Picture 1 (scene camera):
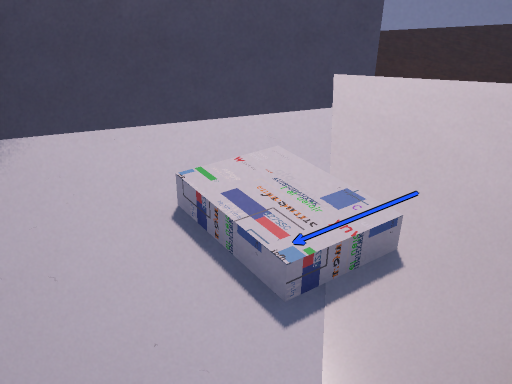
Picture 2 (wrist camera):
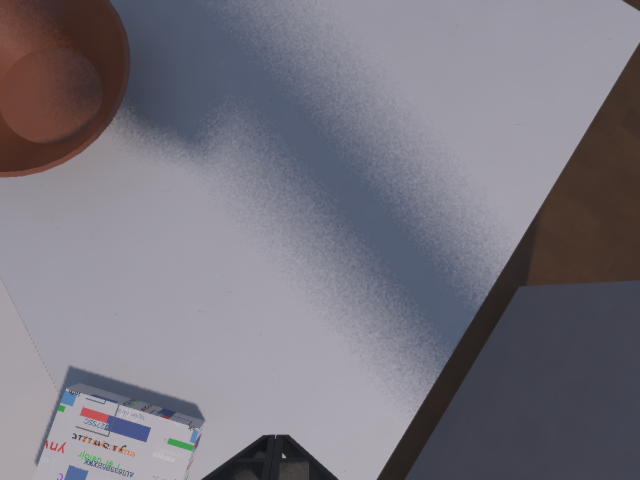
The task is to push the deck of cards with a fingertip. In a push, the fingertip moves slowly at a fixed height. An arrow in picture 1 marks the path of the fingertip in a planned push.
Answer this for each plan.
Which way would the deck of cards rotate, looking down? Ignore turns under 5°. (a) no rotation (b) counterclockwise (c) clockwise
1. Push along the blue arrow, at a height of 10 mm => c
